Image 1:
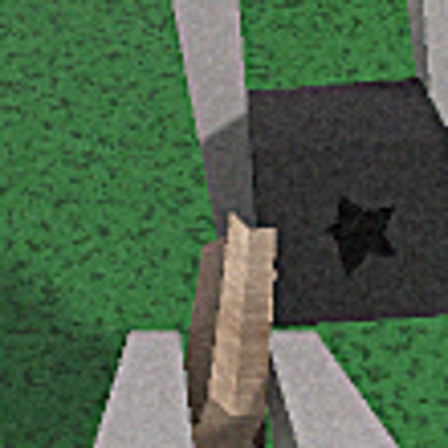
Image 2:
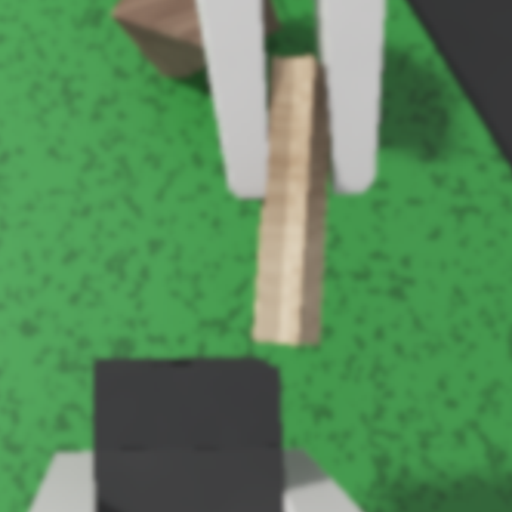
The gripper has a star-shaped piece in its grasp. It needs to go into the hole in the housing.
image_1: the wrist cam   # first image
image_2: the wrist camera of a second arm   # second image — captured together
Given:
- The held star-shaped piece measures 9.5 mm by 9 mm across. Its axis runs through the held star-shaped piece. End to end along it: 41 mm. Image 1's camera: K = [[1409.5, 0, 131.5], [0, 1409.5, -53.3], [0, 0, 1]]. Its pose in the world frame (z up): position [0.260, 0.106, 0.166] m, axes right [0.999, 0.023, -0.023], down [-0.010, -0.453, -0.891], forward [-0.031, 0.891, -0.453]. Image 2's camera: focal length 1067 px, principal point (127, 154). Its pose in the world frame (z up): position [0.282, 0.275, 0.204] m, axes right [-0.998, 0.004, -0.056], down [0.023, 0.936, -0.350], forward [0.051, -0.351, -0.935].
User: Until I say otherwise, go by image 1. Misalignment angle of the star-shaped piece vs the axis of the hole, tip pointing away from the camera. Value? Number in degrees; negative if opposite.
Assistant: -1

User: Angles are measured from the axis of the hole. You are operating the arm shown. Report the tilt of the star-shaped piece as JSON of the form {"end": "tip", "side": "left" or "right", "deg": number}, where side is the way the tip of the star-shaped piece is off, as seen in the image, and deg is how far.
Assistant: {"end": "tip", "side": "right", "deg": 6}

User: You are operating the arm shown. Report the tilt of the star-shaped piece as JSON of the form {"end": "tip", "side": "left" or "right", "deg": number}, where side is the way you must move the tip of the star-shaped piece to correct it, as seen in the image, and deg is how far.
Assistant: {"end": "tip", "side": "left", "deg": 6}

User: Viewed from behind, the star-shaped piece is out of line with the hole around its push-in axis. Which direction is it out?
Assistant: Clockwise

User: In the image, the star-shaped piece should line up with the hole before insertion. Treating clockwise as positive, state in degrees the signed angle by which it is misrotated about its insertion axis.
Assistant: +5°

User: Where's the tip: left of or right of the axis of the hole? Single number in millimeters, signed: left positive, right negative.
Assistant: 15

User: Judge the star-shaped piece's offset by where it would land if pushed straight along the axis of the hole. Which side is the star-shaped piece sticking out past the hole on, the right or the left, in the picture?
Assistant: left
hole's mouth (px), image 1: (358, 234)
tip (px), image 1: (242, 248)
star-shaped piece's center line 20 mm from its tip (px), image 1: (234, 330)
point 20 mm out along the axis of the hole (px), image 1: (380, 309)
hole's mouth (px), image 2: (180, 363)
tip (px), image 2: (283, 341)
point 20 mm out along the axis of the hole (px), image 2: (177, 222)
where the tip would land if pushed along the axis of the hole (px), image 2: (284, 361)
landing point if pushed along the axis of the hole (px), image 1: (241, 238)
